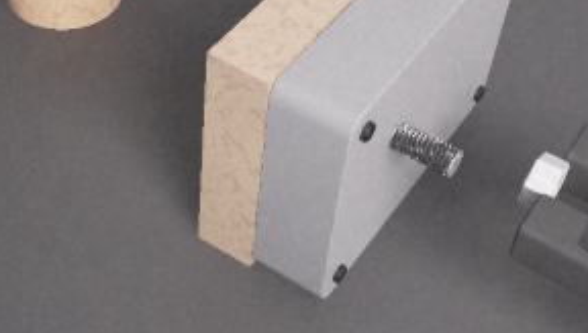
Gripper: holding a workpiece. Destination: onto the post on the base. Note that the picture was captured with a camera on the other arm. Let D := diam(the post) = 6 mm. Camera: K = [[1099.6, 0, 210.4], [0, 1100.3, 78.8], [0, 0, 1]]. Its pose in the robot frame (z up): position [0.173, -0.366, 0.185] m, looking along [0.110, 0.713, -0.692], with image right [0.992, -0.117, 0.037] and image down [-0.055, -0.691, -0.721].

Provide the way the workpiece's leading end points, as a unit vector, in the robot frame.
[-0.75, 0.66, 0.00]

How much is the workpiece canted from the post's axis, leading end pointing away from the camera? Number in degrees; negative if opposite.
0

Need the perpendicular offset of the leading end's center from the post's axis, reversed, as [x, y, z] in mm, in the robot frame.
[-3.9, -4.3, 0.2]

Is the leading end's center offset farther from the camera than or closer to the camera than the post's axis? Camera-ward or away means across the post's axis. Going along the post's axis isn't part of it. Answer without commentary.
farther

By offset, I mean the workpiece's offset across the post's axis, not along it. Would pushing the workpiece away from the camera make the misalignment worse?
Yes
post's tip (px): (455, 164)
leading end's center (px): (530, 177)
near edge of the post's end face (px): (453, 163)
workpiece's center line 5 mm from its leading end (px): (555, 189)
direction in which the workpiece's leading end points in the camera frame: [-0.82, -0.42, 0.39]
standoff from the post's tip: 12 mm
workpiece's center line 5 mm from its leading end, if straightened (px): (555, 189)
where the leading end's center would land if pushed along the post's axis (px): (469, 147)
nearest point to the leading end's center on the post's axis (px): (517, 195)
